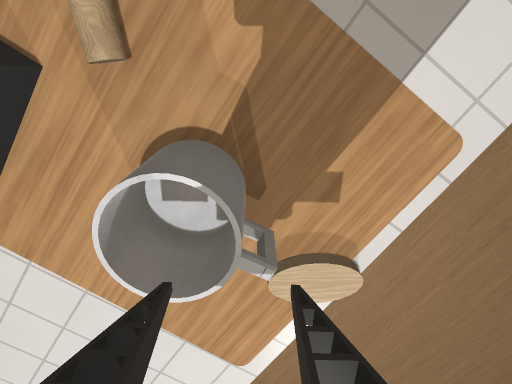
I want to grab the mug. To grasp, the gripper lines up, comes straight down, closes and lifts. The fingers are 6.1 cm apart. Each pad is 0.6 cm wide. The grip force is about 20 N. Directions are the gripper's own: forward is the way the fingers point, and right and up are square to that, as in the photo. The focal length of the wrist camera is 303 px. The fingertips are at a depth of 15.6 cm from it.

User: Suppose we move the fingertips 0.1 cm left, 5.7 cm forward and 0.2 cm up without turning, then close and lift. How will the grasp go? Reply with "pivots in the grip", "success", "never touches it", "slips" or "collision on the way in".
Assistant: success
